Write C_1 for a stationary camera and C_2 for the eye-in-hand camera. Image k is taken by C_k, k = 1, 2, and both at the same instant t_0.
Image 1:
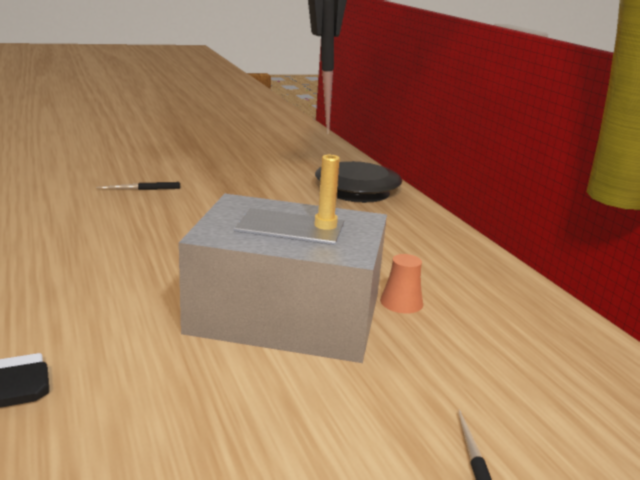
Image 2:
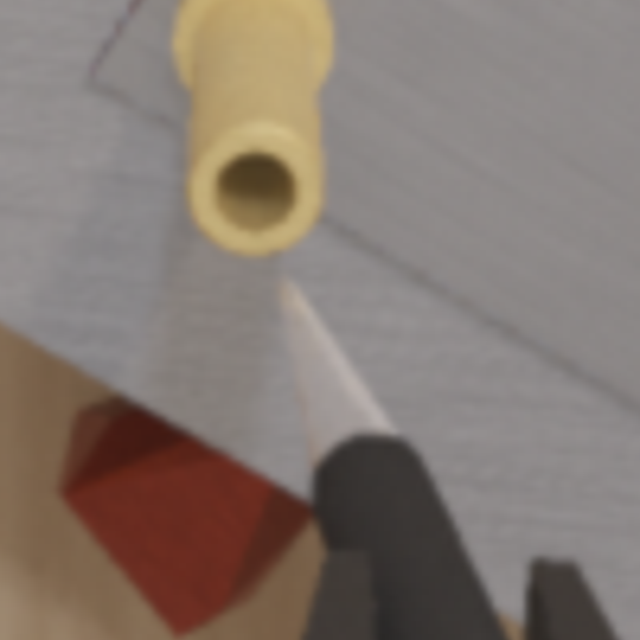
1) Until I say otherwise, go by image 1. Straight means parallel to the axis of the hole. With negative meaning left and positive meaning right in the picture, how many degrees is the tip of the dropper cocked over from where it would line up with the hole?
4.2°

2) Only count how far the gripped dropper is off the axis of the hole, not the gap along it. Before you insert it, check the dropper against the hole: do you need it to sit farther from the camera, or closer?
Closer

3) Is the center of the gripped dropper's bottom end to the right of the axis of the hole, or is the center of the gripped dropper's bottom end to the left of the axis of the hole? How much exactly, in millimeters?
3 mm left

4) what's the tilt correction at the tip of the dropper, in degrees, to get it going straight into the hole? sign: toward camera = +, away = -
+6.2°

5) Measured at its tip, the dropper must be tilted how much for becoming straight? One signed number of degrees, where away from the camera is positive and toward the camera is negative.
-6.2°
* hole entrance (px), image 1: (330, 157)
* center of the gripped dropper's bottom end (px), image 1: (327, 133)
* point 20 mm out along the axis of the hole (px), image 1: (333, 127)
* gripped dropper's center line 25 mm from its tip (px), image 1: (327, 95)
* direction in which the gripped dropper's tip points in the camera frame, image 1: [0.01, 0.86, 0.51]
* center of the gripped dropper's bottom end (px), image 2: (286, 287)
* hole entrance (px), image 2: (255, 191)
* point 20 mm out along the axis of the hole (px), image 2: (257, 282)
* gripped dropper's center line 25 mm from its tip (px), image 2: (332, 398)
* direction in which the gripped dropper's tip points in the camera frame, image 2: [-0.15, -0.12, 0.98]
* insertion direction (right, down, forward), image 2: [-0.04, -0.19, 0.98]
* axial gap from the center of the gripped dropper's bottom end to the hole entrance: 15 mm
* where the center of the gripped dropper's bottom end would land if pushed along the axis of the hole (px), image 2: (283, 219)
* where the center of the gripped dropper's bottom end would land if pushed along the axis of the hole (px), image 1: (326, 156)

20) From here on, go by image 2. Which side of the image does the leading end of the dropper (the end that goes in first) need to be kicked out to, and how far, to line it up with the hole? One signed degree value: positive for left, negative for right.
-6.4°

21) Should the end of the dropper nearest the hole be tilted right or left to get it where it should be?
right

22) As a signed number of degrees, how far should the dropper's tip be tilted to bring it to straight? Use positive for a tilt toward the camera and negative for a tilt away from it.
+3.8°

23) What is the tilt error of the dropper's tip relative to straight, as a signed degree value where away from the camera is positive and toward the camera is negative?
+3.8°
